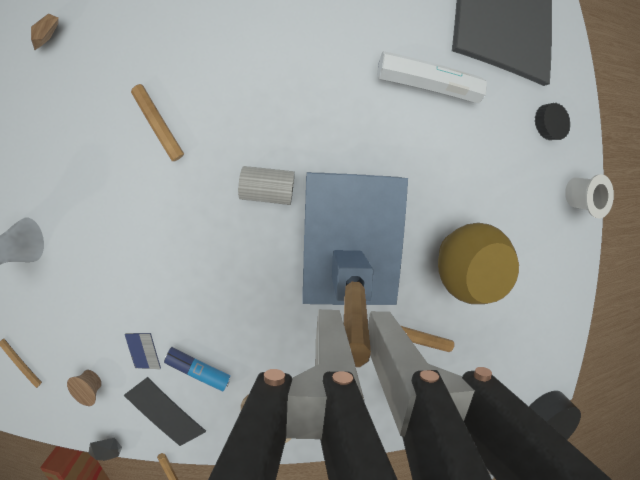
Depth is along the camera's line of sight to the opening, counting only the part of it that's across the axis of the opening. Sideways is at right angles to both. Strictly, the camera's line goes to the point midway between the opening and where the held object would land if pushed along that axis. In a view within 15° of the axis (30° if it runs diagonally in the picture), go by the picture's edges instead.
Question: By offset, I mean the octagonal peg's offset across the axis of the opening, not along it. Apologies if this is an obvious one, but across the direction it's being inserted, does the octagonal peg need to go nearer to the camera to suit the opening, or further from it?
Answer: further
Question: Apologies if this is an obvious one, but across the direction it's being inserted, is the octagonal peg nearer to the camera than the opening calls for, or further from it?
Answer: nearer
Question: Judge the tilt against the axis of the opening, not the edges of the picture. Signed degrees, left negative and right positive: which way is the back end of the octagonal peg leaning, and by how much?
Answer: -6°
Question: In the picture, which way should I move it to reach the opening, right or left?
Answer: right
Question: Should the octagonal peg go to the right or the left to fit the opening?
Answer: It should go to the right.
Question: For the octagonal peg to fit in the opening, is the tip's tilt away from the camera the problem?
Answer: Yes
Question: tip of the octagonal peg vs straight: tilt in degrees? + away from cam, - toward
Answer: +3°
